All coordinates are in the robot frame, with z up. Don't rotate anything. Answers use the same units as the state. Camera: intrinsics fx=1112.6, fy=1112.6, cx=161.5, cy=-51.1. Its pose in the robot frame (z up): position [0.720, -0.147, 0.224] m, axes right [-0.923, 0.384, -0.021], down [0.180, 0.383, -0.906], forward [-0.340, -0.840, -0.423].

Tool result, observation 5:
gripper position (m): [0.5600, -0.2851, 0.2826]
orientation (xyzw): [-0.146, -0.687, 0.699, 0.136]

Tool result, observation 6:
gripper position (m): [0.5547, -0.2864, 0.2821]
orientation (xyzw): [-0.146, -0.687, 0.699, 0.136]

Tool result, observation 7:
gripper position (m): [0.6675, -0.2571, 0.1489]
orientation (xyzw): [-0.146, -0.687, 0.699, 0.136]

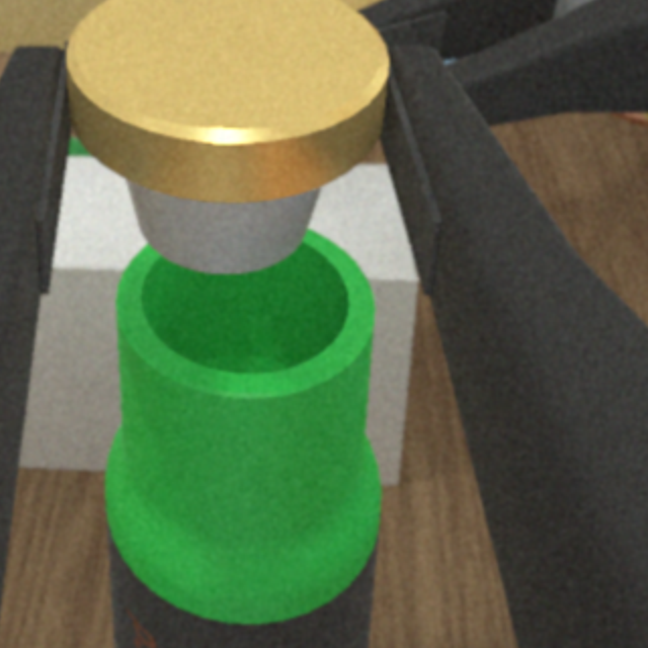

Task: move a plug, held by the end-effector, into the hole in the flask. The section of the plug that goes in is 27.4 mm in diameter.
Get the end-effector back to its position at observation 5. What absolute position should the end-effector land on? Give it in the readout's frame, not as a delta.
[0.5600, -0.2851, 0.2826]
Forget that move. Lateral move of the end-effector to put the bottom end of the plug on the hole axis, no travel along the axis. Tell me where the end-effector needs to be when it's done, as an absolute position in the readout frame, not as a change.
[0.6646, -0.2562, 0.1489]
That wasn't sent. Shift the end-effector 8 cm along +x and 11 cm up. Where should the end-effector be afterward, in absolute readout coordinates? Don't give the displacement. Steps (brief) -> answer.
Now at [0.6675, -0.2571, 0.1489]
Move by [0.0800, 0.0000, 0.1100]
x: 0.6675 + 0.0800 = 0.7475
y: -0.2571 + 0.0000 = -0.2571
z: 0.1489 + 0.1100 = 0.2589
Answer: [0.7475, -0.2571, 0.2589]
